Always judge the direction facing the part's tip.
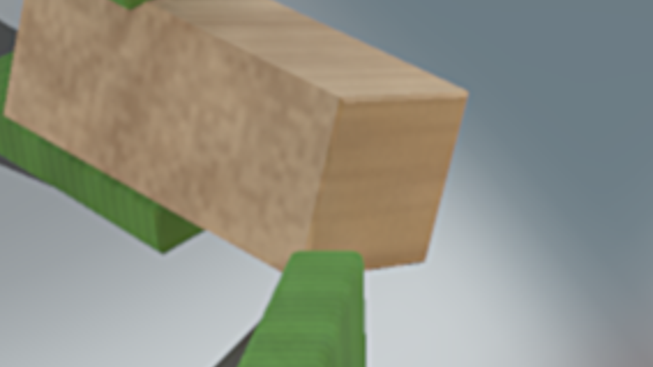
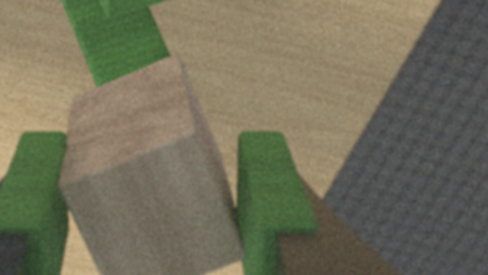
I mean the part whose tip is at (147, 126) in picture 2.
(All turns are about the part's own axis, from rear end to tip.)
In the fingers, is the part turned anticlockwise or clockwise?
Clockwise
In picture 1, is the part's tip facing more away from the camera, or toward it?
Toward
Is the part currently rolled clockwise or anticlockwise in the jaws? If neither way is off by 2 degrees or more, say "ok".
Clockwise
